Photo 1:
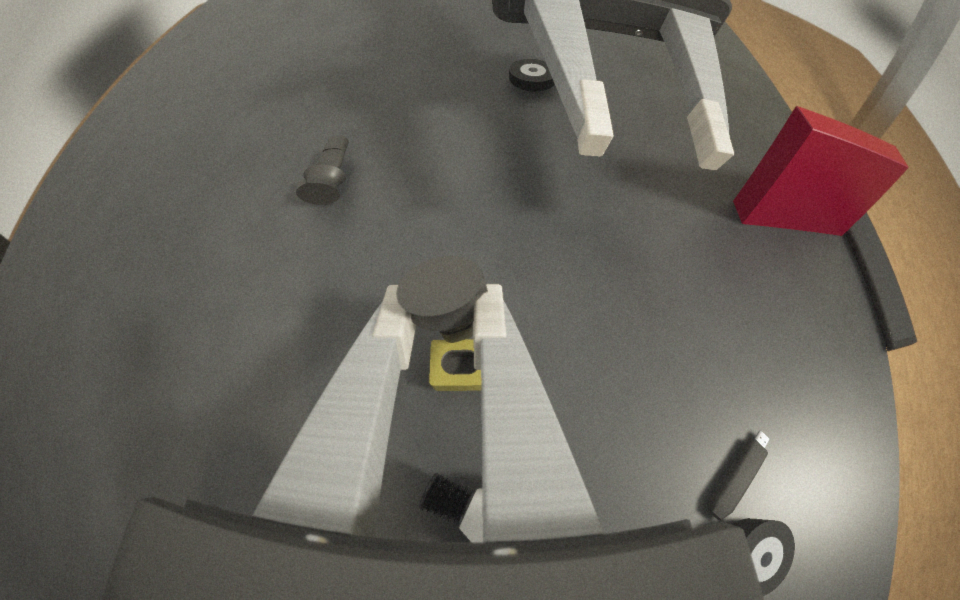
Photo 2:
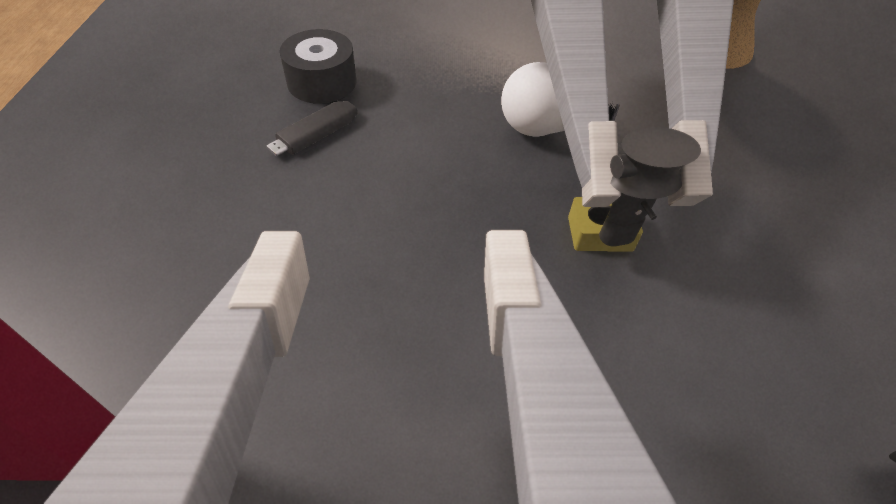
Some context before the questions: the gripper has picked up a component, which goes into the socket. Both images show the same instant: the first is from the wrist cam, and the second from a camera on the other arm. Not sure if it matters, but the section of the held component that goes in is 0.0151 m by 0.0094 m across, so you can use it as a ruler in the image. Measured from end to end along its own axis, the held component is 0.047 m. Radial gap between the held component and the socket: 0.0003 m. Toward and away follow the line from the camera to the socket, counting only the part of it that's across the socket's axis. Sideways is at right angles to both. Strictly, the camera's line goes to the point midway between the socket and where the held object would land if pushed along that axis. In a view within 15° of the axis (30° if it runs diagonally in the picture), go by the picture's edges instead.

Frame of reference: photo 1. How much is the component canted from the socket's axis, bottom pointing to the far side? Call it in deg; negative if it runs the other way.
+0.9

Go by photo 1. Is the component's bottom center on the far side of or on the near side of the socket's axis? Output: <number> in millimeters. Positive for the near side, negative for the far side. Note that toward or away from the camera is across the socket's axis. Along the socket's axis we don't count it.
-12.9

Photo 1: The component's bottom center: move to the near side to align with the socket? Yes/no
Yes

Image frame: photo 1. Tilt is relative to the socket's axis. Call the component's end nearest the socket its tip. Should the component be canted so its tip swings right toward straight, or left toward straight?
Left

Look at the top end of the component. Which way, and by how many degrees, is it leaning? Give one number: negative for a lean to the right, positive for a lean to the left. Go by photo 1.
+3.6°

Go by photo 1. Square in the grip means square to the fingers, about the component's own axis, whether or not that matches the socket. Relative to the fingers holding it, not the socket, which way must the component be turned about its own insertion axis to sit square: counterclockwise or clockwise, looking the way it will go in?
Clockwise

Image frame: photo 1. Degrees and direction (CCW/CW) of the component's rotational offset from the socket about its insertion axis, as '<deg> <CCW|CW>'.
15.7 CCW

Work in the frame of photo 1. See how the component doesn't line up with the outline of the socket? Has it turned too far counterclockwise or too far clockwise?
counterclockwise

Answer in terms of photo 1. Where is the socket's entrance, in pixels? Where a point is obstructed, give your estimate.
(460, 362)

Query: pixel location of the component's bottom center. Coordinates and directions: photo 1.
(459, 331)

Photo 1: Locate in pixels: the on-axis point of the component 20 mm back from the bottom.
(451, 314)

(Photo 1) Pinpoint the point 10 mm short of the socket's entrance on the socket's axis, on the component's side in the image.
(458, 355)

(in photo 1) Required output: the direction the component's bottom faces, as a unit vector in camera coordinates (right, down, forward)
[0.09, 0.39, 0.91]

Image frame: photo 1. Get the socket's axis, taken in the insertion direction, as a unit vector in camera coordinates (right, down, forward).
[0.03, 0.42, 0.91]

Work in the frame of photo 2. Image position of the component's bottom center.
(616, 236)

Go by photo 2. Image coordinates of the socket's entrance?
(607, 215)

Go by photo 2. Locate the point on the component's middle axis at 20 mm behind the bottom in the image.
(633, 201)

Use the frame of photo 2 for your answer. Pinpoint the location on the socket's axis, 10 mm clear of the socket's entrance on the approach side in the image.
(614, 198)

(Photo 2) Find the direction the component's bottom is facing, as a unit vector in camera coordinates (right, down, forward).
[-0.09, 0.63, 0.77]

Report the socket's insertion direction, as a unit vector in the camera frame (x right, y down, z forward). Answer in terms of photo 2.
[-0.03, 0.61, 0.79]

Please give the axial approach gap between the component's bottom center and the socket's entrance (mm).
1.9

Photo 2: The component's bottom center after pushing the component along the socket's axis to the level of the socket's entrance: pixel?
(615, 239)

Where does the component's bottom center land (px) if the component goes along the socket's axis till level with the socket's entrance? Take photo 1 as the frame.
(459, 332)

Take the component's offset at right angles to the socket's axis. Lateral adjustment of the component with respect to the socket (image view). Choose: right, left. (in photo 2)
Left
